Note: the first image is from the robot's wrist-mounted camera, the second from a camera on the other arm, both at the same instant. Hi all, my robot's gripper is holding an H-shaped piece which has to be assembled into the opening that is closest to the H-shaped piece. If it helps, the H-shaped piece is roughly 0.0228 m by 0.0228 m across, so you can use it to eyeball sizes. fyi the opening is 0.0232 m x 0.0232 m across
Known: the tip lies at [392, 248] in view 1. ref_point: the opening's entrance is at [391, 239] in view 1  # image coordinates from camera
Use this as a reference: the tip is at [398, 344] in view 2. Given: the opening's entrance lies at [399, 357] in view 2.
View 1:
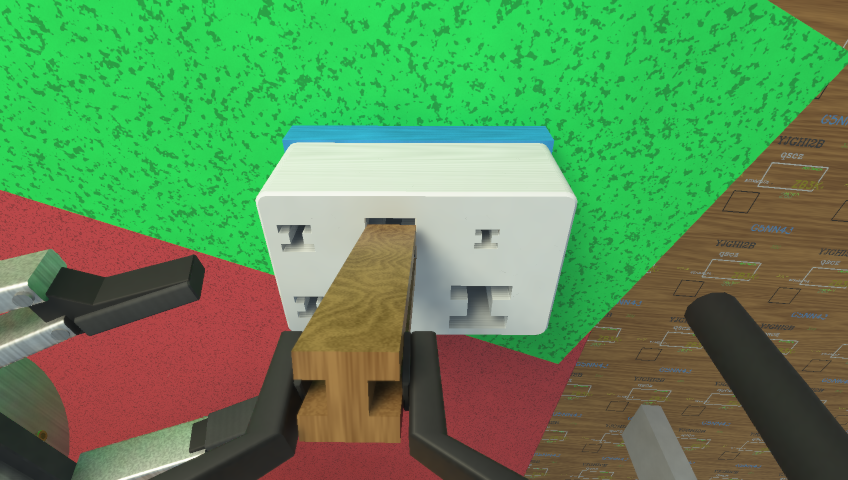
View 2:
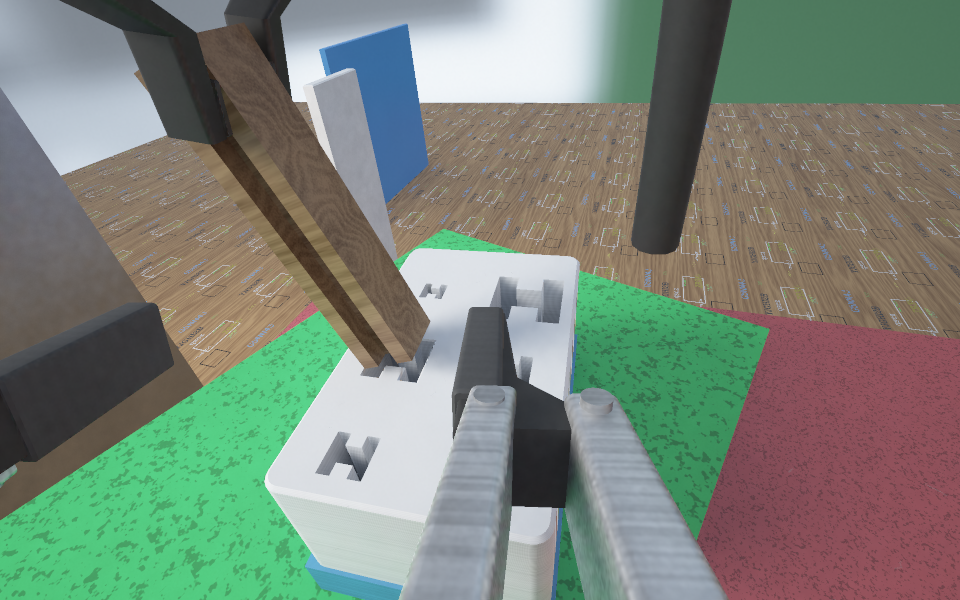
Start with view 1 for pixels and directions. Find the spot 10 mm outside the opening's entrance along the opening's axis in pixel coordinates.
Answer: [390, 251]
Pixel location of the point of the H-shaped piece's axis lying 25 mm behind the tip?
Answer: [387, 265]
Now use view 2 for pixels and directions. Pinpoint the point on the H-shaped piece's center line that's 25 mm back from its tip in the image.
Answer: [365, 297]
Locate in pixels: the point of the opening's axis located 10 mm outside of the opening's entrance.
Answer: [394, 339]
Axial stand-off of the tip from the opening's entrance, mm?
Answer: 7 mm
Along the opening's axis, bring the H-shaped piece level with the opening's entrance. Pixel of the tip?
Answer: [401, 356]
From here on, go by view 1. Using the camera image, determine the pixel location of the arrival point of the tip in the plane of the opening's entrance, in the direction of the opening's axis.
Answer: [392, 240]
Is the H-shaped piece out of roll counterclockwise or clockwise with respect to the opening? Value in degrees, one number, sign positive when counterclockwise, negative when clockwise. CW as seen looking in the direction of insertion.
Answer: 0.0
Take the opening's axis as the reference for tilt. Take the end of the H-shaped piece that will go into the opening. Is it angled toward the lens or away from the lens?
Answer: Away from the lens
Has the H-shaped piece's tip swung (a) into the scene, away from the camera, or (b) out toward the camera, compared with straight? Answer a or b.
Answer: a
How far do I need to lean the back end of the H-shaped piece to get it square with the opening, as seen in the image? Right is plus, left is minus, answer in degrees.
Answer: 3.1°
